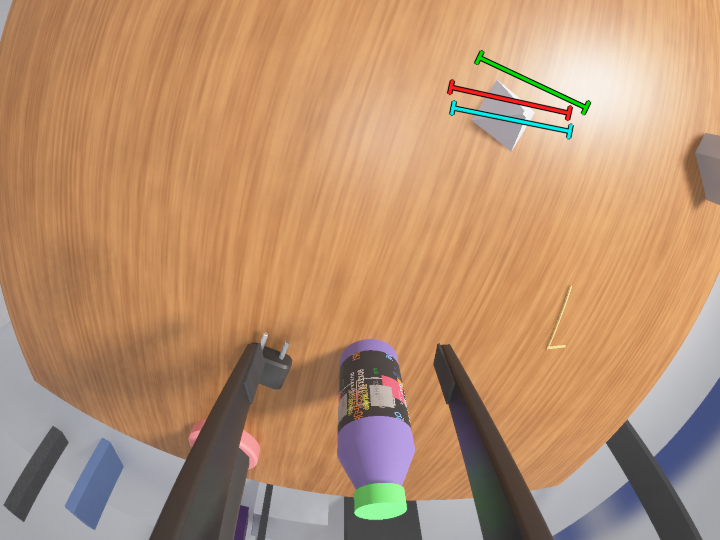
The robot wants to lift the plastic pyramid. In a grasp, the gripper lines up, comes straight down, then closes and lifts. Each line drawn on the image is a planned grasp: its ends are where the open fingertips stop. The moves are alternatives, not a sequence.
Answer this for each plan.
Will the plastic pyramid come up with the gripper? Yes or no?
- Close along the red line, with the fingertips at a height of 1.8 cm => No
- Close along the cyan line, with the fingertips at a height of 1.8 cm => No
